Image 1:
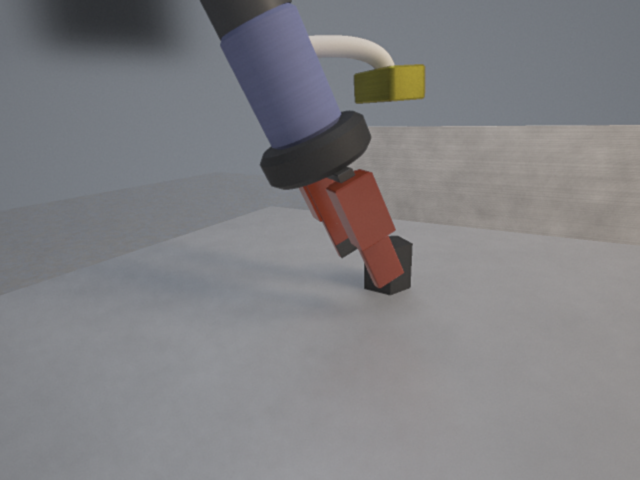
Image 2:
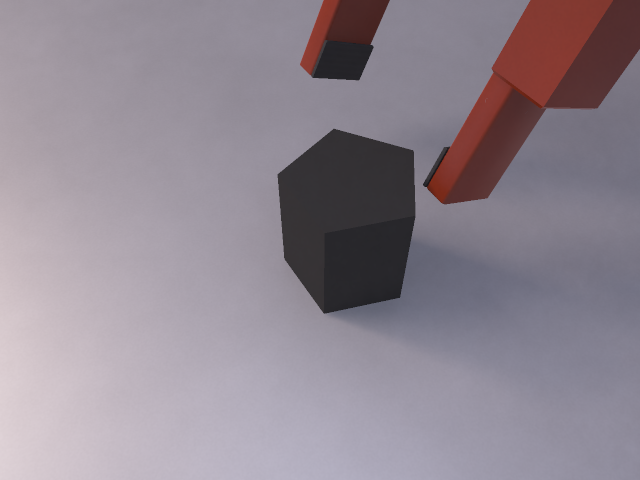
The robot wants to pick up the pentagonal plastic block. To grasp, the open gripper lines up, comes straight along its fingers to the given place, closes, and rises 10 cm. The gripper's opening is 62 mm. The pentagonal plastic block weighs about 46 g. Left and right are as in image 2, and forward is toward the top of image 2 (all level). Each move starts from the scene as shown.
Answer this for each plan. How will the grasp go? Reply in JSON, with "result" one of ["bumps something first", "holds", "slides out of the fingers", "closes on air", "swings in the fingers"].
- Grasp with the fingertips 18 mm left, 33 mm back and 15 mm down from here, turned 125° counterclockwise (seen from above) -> {"result": "holds"}
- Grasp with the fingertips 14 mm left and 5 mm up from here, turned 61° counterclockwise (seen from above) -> {"result": "closes on air"}
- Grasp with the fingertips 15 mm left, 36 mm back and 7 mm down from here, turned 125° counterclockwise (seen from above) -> {"result": "holds"}
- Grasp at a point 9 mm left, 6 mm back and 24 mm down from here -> {"result": "bumps something first"}
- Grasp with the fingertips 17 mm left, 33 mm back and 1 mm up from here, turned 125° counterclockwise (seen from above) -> {"result": "holds"}
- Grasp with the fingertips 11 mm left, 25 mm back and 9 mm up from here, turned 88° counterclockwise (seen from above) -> {"result": "slides out of the fingers"}
